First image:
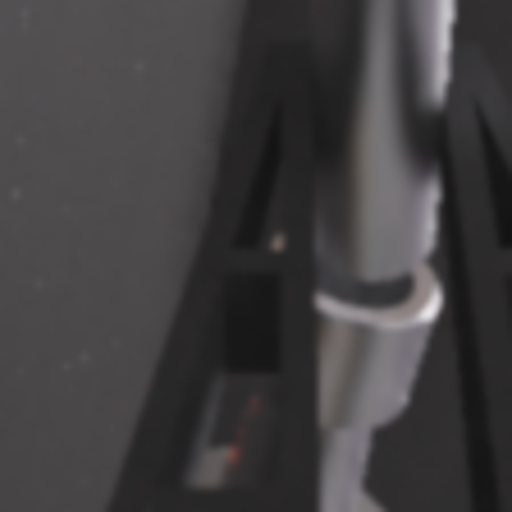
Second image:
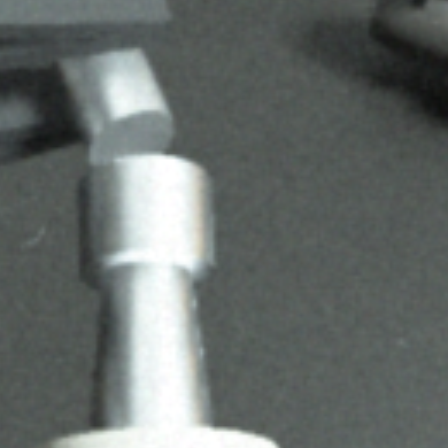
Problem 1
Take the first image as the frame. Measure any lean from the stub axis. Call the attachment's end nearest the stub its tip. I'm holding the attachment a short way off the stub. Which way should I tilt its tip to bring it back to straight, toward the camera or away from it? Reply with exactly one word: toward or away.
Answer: toward
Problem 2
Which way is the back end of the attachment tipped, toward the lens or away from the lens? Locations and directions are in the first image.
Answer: Toward the lens
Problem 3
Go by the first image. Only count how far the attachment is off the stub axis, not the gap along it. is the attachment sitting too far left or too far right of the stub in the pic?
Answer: too far left
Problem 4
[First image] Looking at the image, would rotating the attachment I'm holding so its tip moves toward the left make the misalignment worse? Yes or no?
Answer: No
